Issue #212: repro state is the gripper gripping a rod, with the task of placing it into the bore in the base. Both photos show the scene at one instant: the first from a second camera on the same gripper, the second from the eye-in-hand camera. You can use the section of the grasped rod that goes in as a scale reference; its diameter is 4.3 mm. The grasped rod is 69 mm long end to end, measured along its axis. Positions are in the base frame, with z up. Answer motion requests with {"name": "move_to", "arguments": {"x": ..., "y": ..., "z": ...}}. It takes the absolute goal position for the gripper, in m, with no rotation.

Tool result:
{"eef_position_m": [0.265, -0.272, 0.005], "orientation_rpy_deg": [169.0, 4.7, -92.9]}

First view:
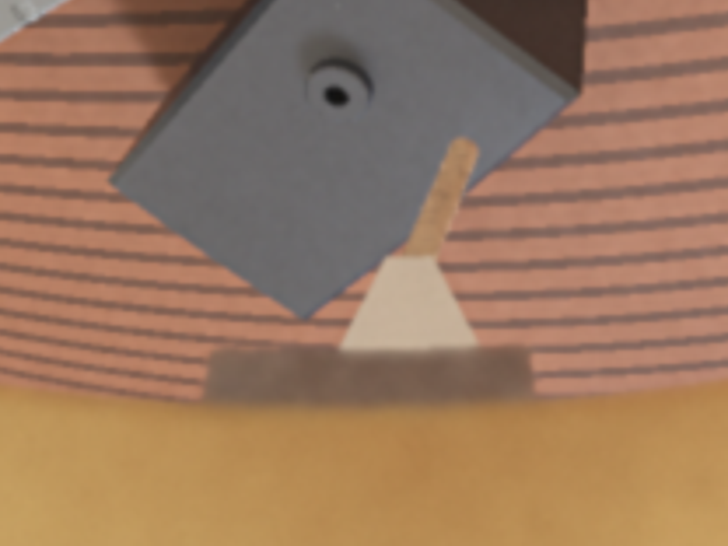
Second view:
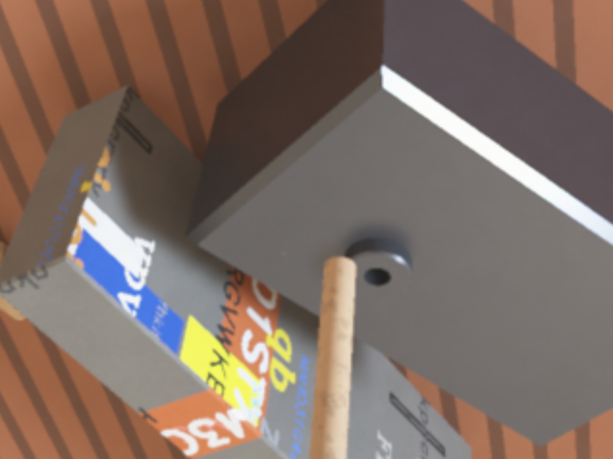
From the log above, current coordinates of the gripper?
[0.265, -0.272, 0.005]
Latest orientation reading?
[169.0, 4.7, -92.9]
